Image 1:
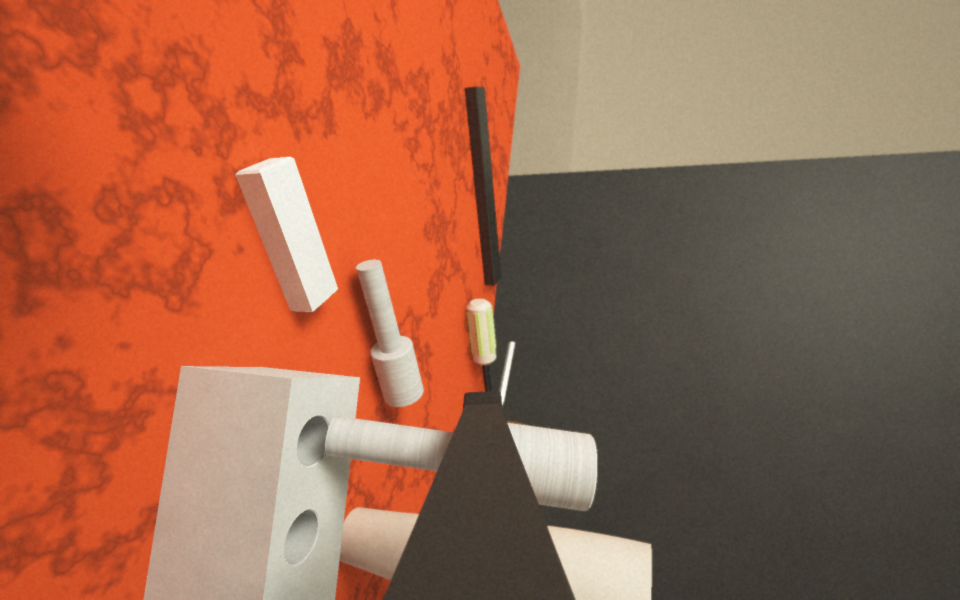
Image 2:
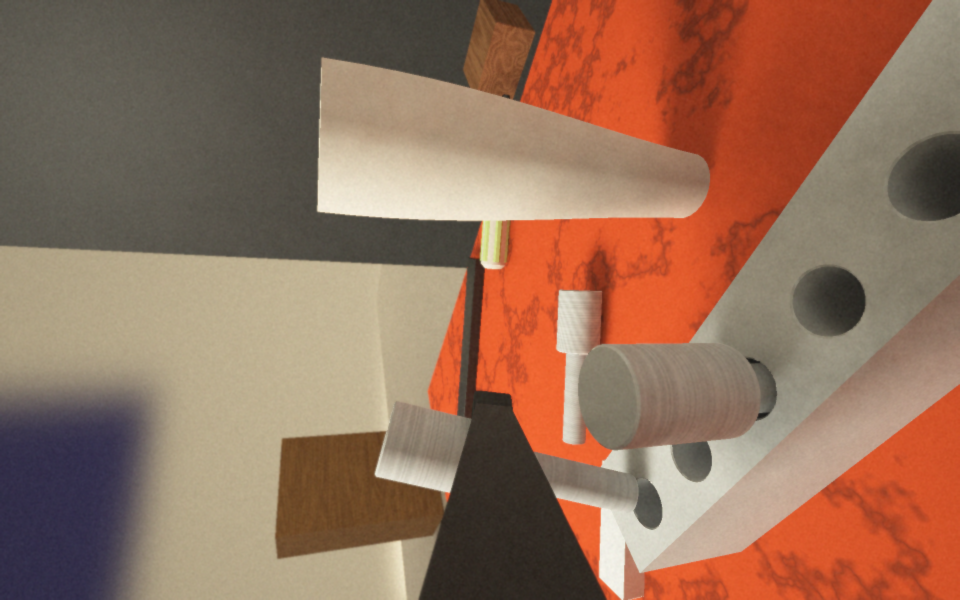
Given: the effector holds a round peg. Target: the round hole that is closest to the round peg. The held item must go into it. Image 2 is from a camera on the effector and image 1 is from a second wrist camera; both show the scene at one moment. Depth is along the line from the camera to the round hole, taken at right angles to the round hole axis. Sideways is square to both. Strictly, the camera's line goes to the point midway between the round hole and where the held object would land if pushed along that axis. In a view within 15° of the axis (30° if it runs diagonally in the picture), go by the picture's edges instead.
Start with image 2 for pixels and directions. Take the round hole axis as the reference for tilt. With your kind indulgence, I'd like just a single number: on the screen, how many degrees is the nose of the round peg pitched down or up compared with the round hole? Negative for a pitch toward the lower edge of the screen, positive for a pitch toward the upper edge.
-17.9°
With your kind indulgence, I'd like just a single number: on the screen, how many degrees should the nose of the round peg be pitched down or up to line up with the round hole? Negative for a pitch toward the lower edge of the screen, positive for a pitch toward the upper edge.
+17.9°
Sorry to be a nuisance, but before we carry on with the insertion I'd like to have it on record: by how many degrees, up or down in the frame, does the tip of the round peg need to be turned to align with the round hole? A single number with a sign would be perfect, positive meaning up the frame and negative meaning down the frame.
+17.9°
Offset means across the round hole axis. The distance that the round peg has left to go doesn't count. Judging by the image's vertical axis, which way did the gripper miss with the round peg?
Up
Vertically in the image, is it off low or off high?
High
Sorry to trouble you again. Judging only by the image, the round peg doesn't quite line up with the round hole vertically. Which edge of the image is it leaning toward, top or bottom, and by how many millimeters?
Top, 3.1 mm
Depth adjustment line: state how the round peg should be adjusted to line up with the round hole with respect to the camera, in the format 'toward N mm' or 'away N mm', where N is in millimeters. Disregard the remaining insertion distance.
toward 2.9 mm
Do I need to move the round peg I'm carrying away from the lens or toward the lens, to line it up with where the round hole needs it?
I need to move it toward the lens.
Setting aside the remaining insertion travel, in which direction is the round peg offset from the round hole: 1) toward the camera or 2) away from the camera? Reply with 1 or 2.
2
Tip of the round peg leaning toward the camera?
Yes
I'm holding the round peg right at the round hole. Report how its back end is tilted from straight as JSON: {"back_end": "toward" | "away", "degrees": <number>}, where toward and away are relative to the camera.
{"back_end": "away", "degrees": 4.6}
